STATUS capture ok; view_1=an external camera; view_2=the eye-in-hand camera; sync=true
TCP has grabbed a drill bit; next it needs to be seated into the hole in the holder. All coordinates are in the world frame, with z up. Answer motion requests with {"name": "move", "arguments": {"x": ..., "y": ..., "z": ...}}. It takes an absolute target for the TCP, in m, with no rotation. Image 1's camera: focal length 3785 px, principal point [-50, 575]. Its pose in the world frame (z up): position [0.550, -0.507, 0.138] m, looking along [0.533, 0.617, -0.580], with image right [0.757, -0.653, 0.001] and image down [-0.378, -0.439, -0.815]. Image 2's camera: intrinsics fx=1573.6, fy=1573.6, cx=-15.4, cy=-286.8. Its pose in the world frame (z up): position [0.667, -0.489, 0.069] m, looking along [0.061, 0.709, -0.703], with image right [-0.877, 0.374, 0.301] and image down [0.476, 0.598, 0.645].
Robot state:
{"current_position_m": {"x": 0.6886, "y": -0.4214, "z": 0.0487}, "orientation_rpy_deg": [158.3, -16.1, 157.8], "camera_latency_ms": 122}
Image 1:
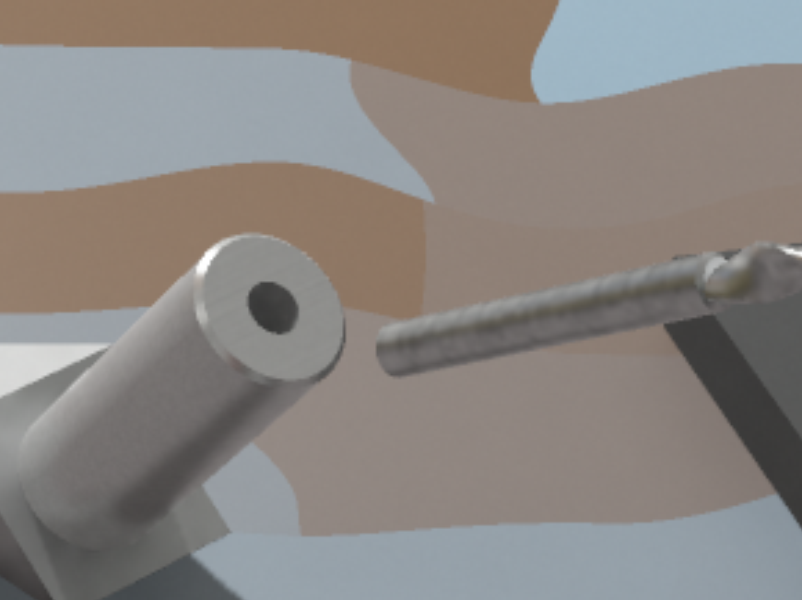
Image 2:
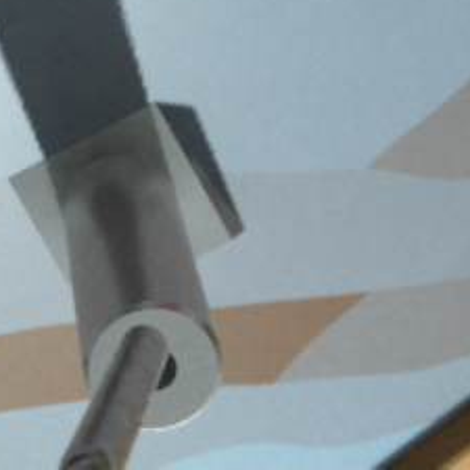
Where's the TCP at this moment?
{"x": 0.6886, "y": -0.4214, "z": 0.0487}
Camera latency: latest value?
122 ms
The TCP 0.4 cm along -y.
{"name": "move", "arguments": {"x": 0.6886, "y": -0.4254, "z": 0.0487}}
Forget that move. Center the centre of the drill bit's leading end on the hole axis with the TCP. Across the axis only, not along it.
{"name": "move", "arguments": {"x": 0.6904, "y": -0.4160, "z": 0.0529}}
